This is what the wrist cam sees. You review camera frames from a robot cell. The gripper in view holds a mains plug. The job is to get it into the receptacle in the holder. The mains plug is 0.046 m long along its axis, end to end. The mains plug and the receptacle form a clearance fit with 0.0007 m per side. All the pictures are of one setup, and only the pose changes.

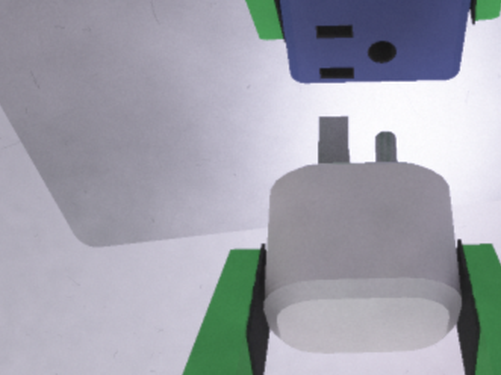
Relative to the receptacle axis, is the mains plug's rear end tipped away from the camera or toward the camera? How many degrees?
0.0°
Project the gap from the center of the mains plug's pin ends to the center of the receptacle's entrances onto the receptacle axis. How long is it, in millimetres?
25.9 mm

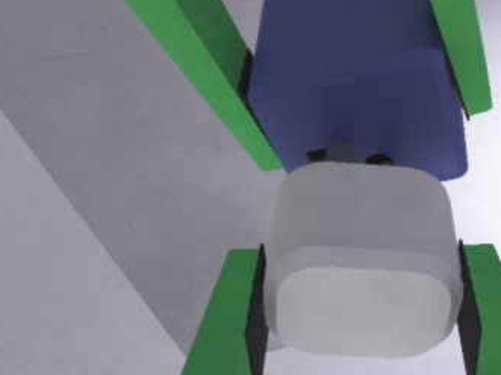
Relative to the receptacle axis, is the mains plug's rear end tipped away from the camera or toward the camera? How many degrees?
9.9° toward
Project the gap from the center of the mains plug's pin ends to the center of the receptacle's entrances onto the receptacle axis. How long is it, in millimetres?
1.5 mm

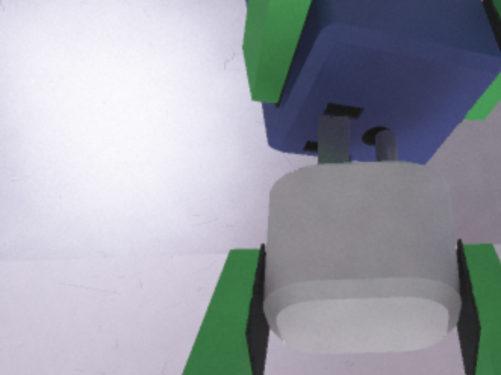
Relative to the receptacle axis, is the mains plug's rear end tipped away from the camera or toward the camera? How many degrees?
4.6° toward
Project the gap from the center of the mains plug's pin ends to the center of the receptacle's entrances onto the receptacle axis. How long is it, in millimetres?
2.8 mm

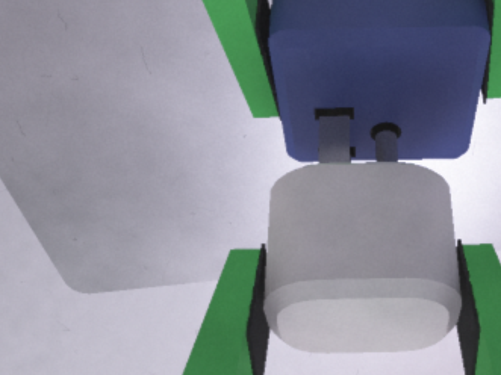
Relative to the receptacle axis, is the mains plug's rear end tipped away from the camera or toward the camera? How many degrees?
0.0°
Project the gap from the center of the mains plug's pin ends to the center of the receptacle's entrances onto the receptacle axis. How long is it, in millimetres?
1.0 mm

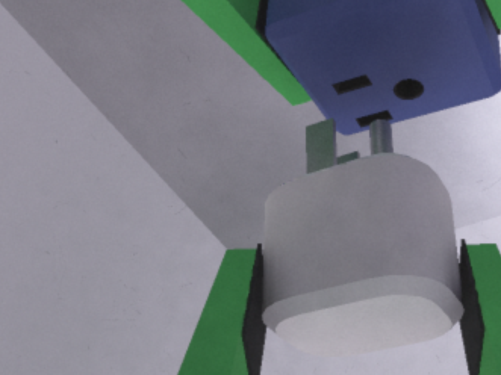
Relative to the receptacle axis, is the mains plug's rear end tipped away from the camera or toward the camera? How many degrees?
0.4° toward
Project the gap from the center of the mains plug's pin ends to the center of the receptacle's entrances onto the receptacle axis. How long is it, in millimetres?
11.5 mm

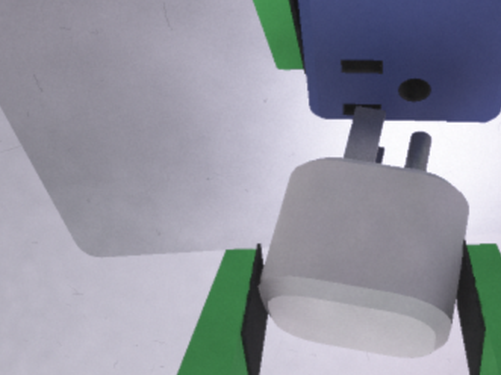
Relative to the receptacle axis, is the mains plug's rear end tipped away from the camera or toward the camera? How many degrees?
3.1° away
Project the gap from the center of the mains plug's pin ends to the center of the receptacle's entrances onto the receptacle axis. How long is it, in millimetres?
5.1 mm

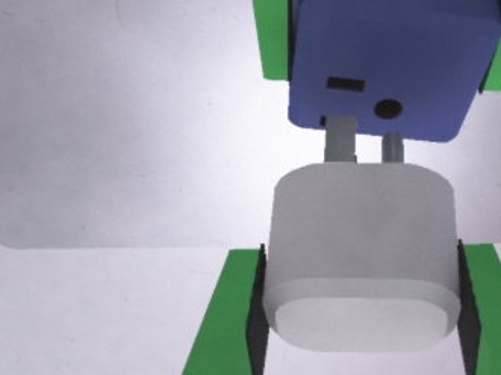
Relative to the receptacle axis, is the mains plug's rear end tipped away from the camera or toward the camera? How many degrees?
0.2° toward
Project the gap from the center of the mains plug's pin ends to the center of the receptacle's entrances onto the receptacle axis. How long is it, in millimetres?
11.9 mm

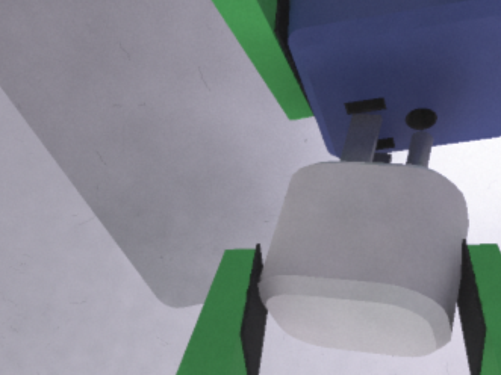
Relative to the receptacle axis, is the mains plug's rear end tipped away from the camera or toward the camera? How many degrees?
1.0° away
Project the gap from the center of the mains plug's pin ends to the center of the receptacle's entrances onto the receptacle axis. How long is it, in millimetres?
2.0 mm
